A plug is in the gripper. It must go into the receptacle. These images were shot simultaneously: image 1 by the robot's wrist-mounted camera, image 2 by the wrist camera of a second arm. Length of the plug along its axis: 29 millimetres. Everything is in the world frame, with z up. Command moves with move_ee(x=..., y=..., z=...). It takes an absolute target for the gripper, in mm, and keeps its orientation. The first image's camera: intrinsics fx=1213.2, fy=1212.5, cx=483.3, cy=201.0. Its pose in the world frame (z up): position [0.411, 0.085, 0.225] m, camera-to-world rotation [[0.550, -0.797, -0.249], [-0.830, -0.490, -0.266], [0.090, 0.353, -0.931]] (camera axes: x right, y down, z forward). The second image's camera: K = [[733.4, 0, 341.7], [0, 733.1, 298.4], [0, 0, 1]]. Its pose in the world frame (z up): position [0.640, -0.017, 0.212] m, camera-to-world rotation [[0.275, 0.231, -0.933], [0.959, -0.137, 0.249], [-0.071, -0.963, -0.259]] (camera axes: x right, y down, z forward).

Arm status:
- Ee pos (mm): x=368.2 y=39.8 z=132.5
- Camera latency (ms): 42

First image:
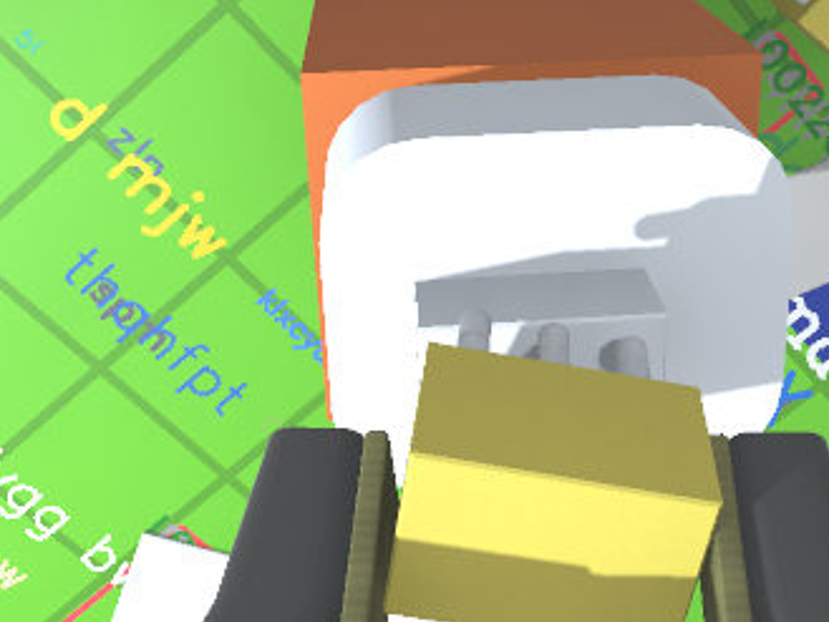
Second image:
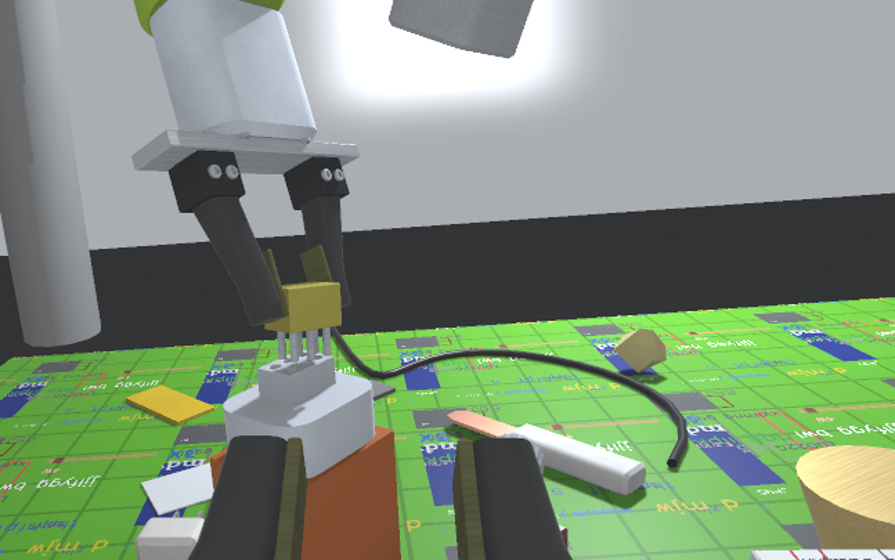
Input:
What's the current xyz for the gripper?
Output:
x=368.2 y=39.8 z=132.5

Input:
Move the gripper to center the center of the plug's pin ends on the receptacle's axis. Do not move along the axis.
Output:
move_ee(x=364.1, y=36.6, z=132.5)

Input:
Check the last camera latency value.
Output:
42 ms
